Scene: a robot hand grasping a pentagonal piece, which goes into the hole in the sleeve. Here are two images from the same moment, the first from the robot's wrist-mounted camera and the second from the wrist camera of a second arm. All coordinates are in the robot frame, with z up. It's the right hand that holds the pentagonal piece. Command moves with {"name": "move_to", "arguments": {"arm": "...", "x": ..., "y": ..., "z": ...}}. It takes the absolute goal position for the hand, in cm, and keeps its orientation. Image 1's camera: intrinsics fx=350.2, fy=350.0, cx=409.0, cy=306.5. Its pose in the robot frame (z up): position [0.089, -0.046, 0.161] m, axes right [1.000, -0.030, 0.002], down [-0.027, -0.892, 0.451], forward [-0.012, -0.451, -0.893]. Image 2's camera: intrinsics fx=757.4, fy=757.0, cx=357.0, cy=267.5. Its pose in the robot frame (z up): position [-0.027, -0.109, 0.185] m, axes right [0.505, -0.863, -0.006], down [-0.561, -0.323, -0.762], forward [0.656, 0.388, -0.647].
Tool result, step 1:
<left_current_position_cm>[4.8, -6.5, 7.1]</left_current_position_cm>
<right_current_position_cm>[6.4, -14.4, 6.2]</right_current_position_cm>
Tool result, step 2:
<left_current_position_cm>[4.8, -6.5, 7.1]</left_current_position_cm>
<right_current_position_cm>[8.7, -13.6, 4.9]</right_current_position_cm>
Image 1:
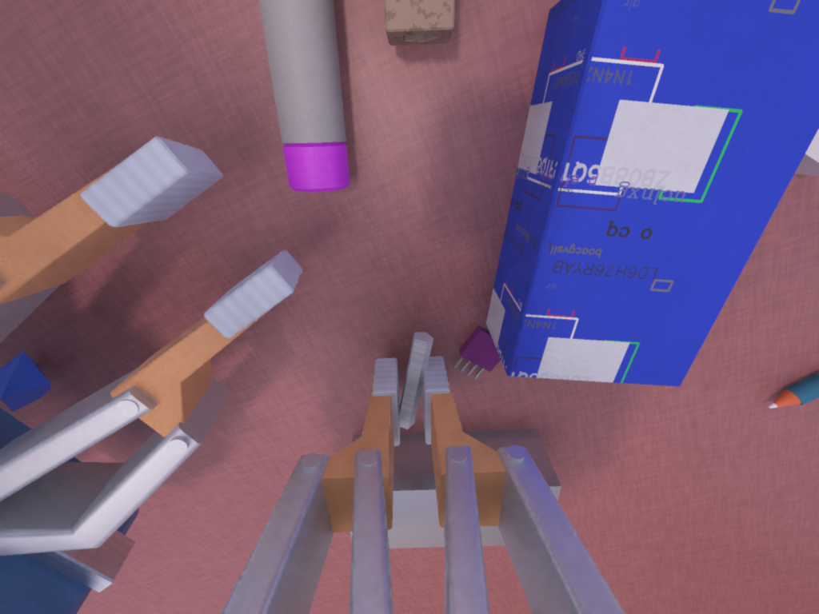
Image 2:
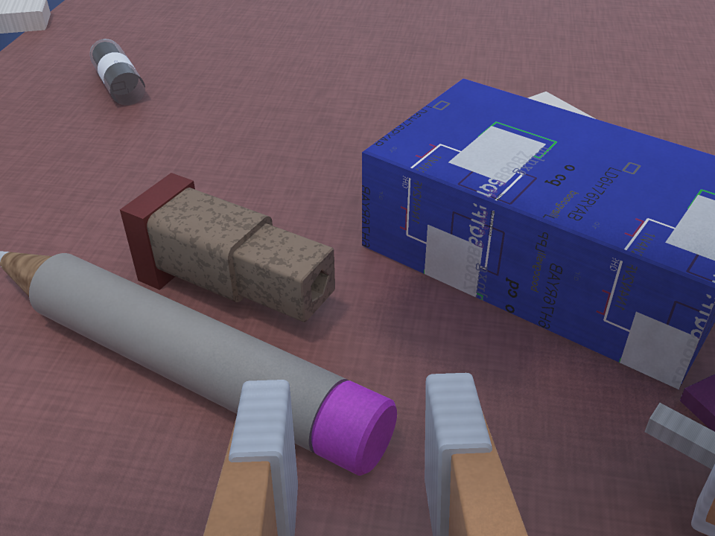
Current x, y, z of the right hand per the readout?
[8.7, -13.6, 4.9]
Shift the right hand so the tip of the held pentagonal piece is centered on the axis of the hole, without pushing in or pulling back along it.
{"name": "move_to", "arguments": {"arm": "right", "x": 8.7, "y": -13.6, "z": 4.9}}
